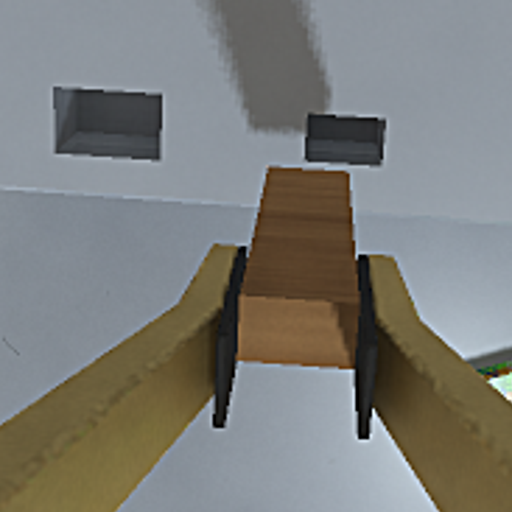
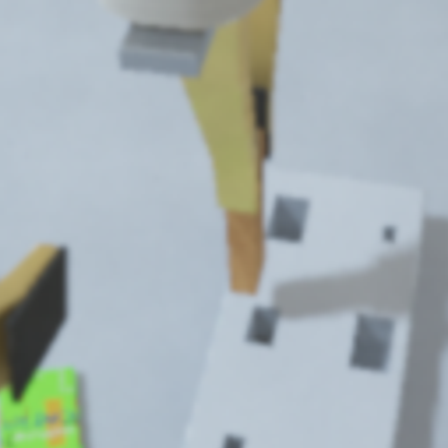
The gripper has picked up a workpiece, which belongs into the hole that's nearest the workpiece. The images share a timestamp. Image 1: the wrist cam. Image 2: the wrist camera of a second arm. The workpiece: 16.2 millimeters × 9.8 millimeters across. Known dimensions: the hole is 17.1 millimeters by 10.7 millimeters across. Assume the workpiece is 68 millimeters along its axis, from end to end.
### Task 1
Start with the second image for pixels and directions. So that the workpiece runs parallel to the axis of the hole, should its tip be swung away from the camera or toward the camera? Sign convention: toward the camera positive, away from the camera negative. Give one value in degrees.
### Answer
0
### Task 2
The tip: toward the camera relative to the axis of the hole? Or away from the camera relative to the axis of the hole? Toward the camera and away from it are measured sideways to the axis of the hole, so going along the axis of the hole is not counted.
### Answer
Away
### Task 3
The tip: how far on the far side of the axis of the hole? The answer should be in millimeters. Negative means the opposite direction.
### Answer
9
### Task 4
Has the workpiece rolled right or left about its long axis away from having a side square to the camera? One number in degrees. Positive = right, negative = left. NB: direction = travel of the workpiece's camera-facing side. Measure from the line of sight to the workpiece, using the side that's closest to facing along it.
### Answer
-14
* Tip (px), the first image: (306, 192)
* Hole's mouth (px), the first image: (344, 140)
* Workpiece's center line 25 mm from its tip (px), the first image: (304, 232)
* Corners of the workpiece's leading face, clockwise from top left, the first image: (268, 166), (348, 171), (345, 218), (265, 212)
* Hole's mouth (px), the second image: (262, 325)
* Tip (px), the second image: (248, 276)
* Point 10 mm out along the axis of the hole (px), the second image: (262, 310)
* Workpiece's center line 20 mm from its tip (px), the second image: (246, 242)
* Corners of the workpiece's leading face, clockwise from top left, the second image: (239, 256), (265, 260), (256, 296), (230, 292)
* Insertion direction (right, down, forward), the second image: [0.04, 0.63, 0.77]
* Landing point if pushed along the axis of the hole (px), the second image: (249, 306)
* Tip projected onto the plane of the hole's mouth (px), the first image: (308, 167)
